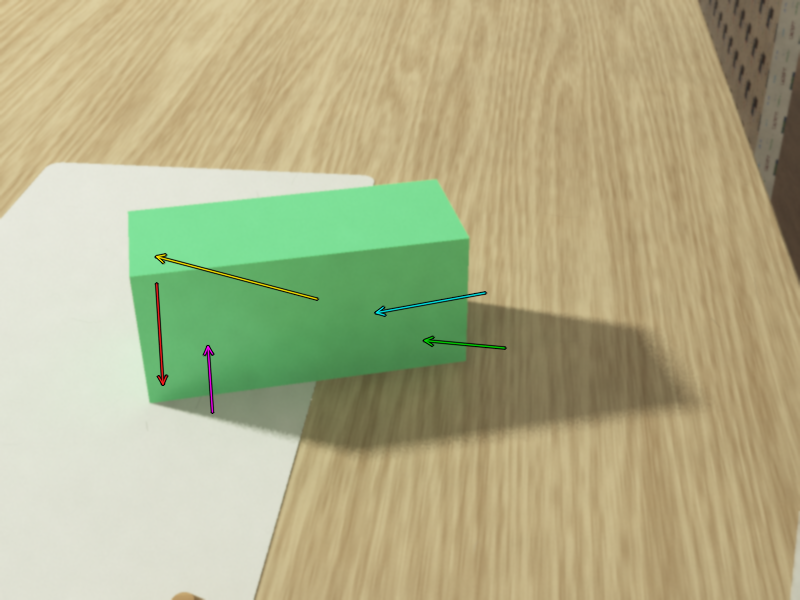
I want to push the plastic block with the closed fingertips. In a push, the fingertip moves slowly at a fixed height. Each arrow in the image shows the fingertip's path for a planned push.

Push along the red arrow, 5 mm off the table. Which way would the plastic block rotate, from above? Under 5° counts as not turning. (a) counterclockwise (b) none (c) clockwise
a
